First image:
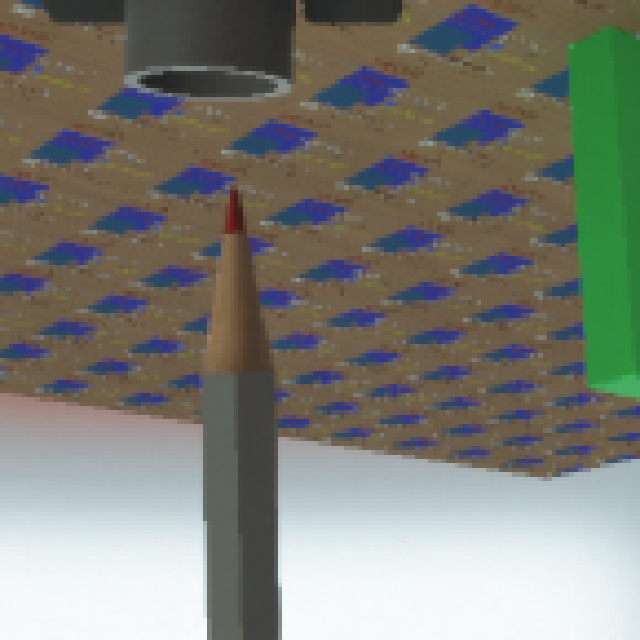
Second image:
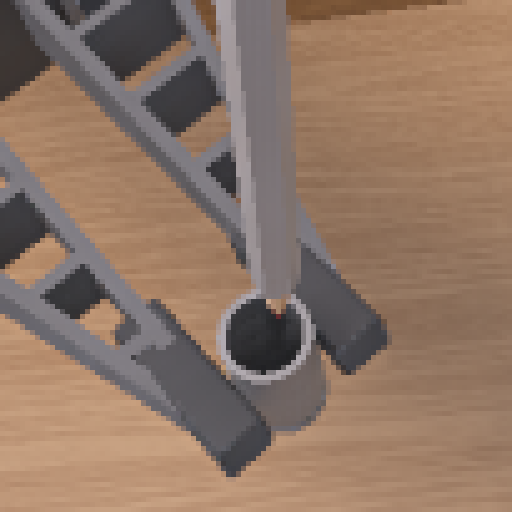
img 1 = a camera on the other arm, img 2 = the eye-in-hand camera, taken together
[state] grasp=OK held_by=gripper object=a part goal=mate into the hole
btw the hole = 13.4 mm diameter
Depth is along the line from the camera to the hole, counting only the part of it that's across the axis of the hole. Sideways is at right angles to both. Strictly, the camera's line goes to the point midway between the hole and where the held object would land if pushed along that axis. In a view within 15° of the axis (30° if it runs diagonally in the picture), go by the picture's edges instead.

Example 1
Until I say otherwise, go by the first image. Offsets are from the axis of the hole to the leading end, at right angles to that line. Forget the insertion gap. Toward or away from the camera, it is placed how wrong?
Too far away from the camera

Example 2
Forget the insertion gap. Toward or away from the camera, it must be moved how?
Toward the camera

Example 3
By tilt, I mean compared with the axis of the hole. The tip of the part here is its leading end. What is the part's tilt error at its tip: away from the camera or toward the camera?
The tip is off by 3° toward the camera.

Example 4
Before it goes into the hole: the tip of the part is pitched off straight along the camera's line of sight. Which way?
Toward the lens

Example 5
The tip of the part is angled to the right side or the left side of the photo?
It is angled to the left side.

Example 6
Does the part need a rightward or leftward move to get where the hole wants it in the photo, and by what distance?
Leftward, 2.8 mm

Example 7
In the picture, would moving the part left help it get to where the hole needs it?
Yes

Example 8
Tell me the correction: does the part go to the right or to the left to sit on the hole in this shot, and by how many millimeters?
To the left, 2.8 millimeters
